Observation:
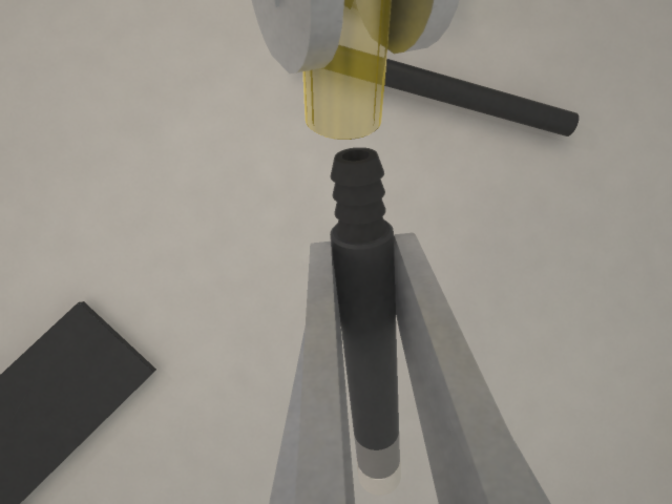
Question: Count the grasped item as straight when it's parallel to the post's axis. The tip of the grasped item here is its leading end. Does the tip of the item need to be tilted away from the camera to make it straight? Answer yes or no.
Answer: no
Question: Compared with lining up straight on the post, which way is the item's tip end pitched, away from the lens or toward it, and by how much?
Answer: Away from the lens, 11.2°
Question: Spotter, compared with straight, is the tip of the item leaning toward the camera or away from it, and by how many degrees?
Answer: Away from the camera, 11.2°
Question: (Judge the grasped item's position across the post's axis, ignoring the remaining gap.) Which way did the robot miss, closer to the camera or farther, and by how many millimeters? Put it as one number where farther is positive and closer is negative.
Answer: -2.0 mm
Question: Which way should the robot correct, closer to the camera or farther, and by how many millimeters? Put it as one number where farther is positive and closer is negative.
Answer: +2.0 mm
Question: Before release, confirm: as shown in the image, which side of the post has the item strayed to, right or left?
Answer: Left
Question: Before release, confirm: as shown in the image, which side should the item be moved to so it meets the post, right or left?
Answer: Right
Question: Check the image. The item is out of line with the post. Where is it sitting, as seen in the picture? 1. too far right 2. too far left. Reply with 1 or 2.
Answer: 2
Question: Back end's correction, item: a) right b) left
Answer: b
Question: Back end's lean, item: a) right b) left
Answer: a
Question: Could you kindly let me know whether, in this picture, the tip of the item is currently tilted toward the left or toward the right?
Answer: The tip is tilted toward the left.
